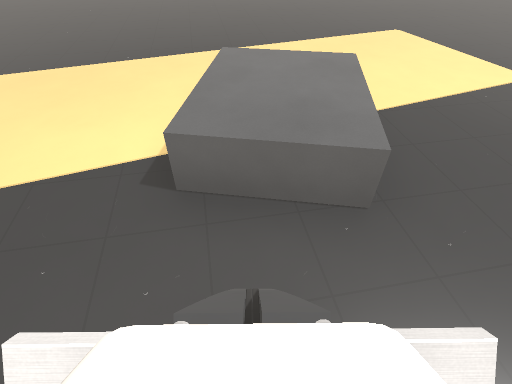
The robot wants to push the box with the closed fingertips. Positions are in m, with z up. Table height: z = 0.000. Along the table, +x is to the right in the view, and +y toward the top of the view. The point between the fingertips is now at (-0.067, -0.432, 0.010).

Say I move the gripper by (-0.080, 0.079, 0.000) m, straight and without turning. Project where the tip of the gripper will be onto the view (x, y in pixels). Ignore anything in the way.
(120, 171)

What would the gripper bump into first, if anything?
Nothing

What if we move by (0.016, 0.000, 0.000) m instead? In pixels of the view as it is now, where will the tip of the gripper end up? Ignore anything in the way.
(290, 293)
